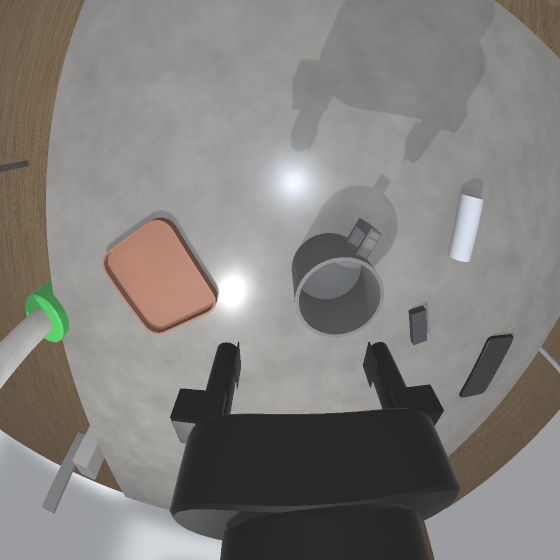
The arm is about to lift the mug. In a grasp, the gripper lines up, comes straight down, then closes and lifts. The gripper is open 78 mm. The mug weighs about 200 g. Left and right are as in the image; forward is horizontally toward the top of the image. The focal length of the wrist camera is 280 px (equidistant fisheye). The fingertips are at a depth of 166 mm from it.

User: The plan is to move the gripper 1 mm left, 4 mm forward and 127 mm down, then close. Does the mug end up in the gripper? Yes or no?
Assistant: Yes
